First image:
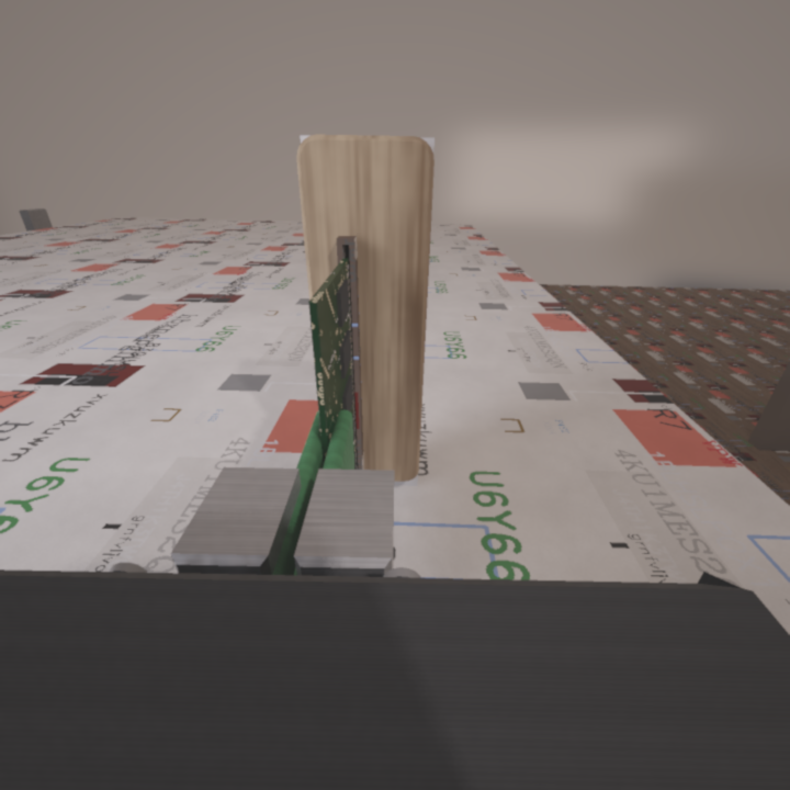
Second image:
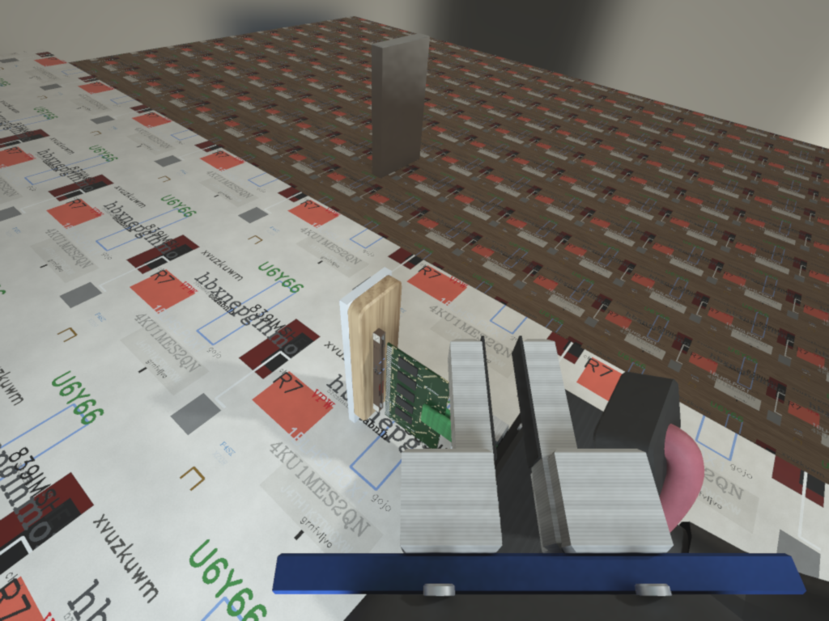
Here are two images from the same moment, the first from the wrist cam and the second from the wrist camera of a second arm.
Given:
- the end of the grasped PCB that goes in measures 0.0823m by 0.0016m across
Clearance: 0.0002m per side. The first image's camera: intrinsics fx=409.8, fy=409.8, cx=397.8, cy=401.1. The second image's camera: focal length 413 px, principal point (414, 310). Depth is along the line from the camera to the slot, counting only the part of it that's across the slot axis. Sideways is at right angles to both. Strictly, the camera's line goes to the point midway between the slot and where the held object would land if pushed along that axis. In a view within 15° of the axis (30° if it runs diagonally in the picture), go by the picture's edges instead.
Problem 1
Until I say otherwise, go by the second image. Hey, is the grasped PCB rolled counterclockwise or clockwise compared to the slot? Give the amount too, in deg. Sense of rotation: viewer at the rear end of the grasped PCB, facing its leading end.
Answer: 0°
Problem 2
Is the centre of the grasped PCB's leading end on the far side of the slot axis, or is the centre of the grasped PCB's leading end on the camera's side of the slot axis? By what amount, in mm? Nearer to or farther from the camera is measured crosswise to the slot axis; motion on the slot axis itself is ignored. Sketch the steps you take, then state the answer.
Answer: The second image: leading end at (386, 381), slot at (381, 376)
The first image: leading end at (351, 387), slot at (351, 374)
Let g be the gap along the axis, d the offset away from the second image's camera, and s the offset downward in the second image
s ≈ 1.1 mm
In the second image it looks 4.7 mm out along the axis: 0.93 g + 0.37 d = 4.7
In the first image it looks 1.1 mm across the axis (right is positive): 0.69 d - 0.72 s = 1.1
Solving: g = 4.0 mm, d = 2.7 mm
Answer: 2.7 mm to the far side
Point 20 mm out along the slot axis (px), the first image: (343, 403)
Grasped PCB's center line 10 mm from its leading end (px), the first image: (347, 402)
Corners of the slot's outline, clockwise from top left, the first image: (342, 250), (349, 250), (358, 468), (353, 468)
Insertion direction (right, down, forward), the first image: [0.01, -0.49, 0.87]
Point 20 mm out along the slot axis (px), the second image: (405, 392)
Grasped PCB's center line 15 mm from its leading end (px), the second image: (403, 394)
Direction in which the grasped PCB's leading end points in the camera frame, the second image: [-0.79, -0.47, 0.39]
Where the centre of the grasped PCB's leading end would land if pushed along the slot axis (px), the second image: (382, 378)
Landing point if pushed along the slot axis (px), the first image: (352, 382)
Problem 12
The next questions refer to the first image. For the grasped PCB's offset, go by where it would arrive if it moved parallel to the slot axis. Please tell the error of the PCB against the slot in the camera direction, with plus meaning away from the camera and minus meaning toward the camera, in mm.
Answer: +2.8 mm
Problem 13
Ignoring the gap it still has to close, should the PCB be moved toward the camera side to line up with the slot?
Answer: Yes
